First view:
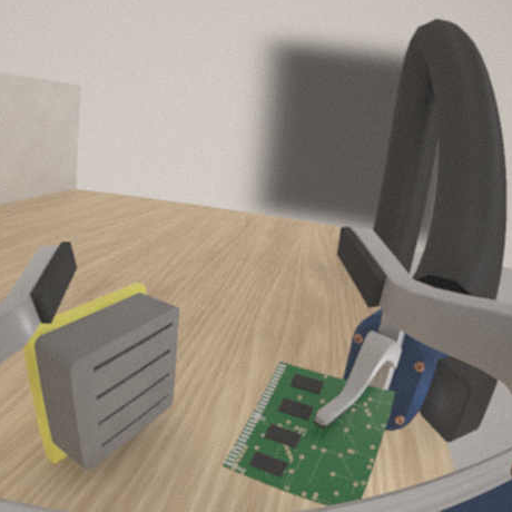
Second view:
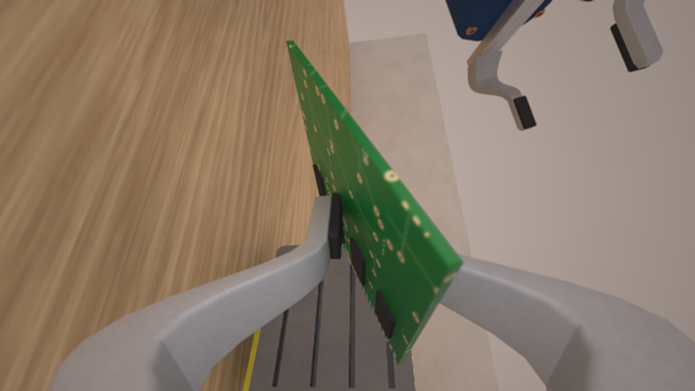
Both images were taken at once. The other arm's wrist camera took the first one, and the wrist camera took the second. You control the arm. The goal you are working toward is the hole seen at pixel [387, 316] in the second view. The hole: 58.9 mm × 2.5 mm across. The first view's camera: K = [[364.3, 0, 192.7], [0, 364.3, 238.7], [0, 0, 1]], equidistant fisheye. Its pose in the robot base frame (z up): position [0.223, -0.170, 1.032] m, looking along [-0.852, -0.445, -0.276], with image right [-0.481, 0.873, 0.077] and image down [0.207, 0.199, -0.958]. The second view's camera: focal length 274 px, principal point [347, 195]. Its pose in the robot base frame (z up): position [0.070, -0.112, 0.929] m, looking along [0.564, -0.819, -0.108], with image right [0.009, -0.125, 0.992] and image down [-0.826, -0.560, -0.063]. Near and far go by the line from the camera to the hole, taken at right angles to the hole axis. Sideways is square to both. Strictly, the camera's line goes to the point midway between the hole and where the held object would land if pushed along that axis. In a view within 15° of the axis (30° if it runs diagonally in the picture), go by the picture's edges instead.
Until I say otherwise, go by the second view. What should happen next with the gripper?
Tilt the gripped item's tail end 3.6° left, pivoting on its leading end. Twist it 24.3° clockwise, as seen from its tail end. Shift the gripped item 10 mm right and 2 mm up in the image. Then guide it straight in.
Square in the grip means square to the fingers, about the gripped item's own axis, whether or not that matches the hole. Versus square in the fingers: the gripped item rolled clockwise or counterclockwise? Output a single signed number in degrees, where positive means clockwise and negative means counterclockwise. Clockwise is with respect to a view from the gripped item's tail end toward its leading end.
-22.1
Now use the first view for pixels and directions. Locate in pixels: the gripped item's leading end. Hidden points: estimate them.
[253, 411]
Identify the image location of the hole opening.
[137, 345]
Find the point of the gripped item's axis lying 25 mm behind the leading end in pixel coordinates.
[306, 429]
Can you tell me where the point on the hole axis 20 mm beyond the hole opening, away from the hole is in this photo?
[169, 360]
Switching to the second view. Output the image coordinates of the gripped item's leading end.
[354, 266]
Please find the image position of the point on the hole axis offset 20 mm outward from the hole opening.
[386, 303]
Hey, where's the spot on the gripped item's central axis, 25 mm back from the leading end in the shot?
[350, 222]
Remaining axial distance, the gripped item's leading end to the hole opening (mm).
65 mm
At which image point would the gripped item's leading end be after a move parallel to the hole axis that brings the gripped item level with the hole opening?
[367, 322]
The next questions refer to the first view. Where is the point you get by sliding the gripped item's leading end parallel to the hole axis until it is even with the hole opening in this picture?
[140, 358]
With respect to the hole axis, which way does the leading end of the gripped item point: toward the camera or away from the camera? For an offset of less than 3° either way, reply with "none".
none
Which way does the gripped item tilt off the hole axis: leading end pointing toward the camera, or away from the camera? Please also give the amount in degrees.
away, 2.4°
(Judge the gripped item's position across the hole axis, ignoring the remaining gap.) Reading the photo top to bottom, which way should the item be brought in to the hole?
Toward the top
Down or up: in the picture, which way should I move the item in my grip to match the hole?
up
